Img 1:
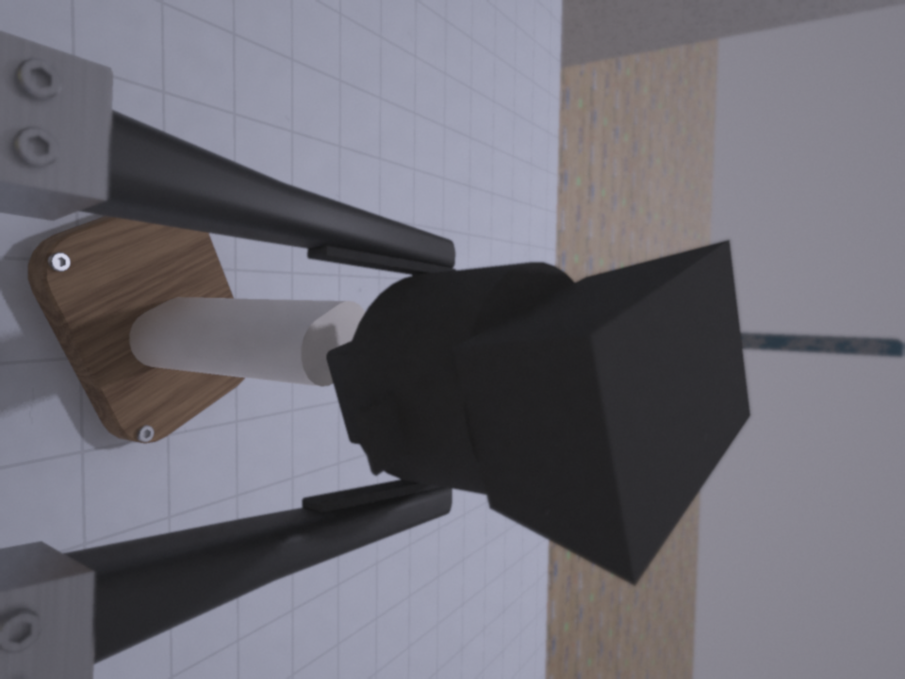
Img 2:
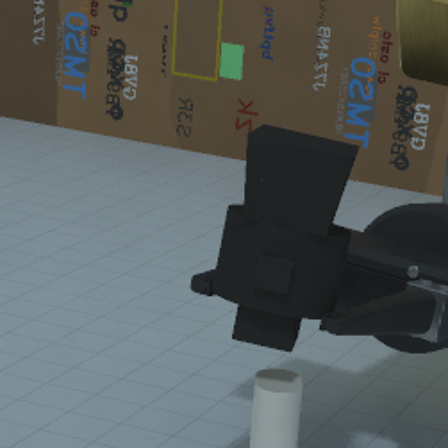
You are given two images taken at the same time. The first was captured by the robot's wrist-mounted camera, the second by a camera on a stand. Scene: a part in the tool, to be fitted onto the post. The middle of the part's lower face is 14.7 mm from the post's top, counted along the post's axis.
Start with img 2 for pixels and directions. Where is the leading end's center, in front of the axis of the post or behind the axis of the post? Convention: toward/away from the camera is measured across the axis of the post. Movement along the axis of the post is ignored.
Behind
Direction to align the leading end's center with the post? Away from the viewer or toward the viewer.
Toward
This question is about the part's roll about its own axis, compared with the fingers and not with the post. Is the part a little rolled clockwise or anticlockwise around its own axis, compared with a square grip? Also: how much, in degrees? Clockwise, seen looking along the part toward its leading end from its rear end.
Anticlockwise, 21 degrees
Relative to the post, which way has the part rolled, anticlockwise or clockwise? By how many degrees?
Clockwise, 9 degrees
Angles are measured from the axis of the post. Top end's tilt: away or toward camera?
away
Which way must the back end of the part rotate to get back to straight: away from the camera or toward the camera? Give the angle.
Toward the camera, 7°
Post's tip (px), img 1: (337, 342)
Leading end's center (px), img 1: (385, 374)
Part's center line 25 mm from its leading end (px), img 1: (469, 377)
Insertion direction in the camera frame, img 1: [-0.85, -0.05, 0.52]
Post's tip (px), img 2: (279, 380)
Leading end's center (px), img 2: (265, 338)
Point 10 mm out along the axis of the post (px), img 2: (281, 354)
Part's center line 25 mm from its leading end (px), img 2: (279, 269)
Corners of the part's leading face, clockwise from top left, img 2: (240, 324), (298, 337), (291, 352), (231, 339)
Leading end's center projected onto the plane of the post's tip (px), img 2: (262, 376)
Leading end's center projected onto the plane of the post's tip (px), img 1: (337, 369)
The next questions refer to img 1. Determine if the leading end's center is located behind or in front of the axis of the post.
Behind
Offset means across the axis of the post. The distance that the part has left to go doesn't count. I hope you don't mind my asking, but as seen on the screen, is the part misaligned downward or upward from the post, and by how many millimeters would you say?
Downward, 6.5 mm
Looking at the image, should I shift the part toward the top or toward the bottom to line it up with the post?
Shift it toward the top of the image.
